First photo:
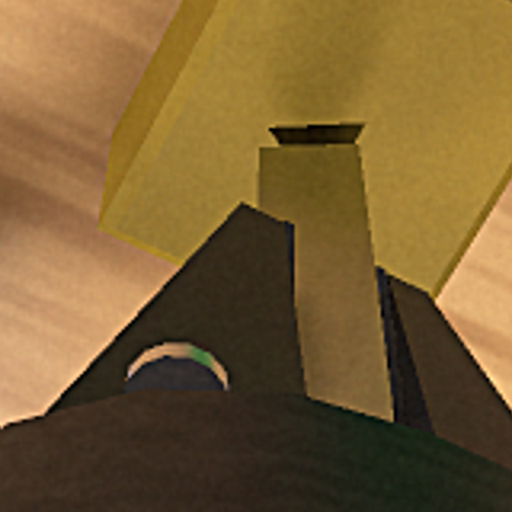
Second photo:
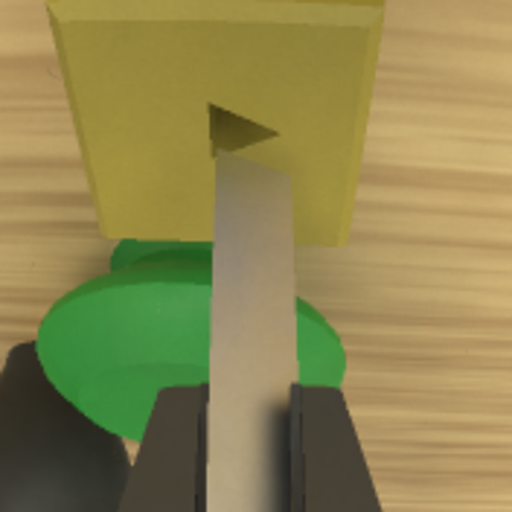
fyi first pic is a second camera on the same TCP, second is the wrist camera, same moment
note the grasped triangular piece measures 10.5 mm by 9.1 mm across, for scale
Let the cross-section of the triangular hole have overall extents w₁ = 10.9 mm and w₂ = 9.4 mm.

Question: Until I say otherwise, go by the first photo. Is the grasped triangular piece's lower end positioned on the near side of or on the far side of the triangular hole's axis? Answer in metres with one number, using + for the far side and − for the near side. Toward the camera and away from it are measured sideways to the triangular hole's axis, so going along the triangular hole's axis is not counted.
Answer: -0.0009

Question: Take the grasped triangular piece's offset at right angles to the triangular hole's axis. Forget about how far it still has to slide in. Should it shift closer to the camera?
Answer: No

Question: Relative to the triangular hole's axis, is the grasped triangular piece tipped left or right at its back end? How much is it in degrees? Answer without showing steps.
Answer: Left, 2 deg

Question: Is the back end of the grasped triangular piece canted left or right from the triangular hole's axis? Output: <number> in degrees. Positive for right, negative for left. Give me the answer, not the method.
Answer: -2
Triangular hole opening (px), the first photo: (317, 151)
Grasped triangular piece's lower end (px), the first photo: (309, 171)
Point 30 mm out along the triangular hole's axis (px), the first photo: (339, 272)
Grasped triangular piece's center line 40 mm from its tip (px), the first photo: (317, 349)
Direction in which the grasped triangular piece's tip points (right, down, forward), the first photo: [0.06, -0.32, 0.95]
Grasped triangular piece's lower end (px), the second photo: (242, 173)
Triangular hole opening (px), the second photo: (233, 132)
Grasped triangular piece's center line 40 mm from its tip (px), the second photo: (240, 483)
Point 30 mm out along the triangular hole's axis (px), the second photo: (216, 333)
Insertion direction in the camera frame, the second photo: [0.05, -0.87, 0.50]
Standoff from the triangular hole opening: 0.0071 m
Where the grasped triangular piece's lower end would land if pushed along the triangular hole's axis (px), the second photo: (245, 132)
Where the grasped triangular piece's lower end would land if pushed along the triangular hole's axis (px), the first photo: (305, 146)

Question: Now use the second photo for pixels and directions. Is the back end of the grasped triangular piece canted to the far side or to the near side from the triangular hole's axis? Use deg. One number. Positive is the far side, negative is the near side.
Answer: 0
